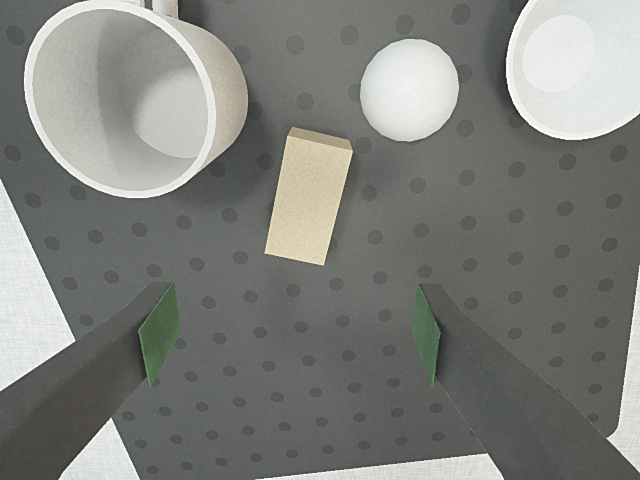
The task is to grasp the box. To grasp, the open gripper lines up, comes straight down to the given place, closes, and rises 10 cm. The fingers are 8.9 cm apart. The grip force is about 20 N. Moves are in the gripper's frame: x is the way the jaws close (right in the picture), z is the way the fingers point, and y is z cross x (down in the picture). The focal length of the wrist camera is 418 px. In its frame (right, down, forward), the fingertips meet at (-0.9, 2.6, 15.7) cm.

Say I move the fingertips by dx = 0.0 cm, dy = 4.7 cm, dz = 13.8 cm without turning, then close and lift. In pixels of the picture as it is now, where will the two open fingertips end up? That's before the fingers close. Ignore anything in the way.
(247, 263) and (370, 263)

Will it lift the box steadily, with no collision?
No
